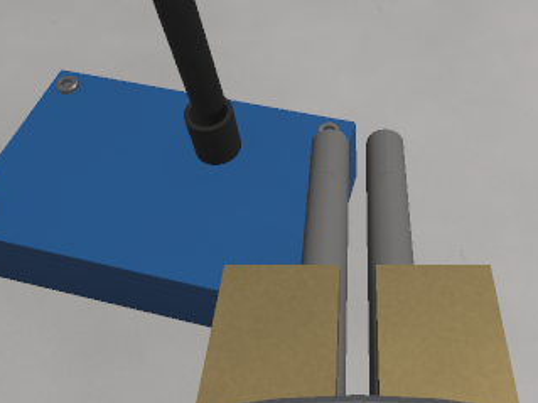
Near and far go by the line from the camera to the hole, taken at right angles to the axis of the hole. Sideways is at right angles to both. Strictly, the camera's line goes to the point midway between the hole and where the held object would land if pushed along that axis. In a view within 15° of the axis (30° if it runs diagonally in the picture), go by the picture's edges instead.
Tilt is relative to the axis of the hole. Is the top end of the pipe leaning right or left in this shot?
Left.
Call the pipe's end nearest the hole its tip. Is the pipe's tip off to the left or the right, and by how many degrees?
The right, 1.6°
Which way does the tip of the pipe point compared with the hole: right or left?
Right
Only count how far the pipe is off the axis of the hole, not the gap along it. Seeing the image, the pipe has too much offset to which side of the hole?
The right
